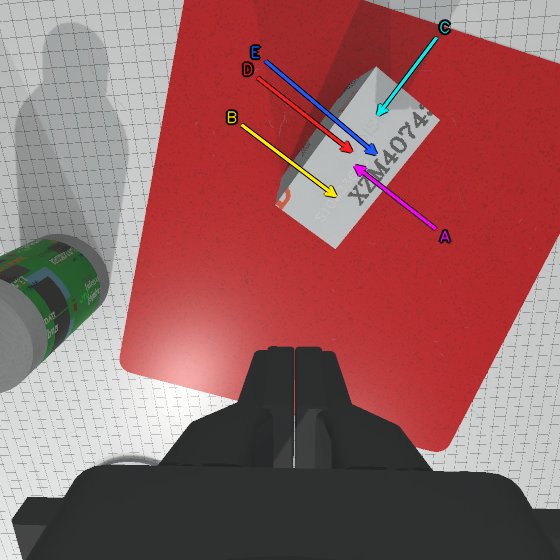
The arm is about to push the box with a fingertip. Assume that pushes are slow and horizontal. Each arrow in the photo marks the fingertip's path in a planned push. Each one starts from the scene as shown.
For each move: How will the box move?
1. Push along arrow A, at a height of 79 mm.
It starts to tip over.
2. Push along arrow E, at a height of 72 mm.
It starts to tip over.
